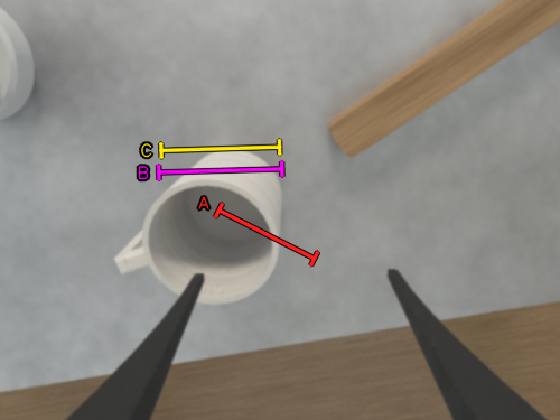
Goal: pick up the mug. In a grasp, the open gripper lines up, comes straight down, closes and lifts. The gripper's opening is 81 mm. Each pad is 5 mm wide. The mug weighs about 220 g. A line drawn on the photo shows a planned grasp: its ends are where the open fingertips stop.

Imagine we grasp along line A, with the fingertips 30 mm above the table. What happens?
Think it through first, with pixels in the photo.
Open fingertips: (218, 210) and (314, 258)
Way in: clear.
The fingers overlap it by 58 mm from their tips.
Width at the pads: 3 mm
Once gripped, the pads press on it head-on.
Weight: about 220 g
Center of mass: (217, 216), 42 mm horizontally from the middle of where it's gripped
The pads can hold that.
Answer: It's held firmly, and lifts cleanly.
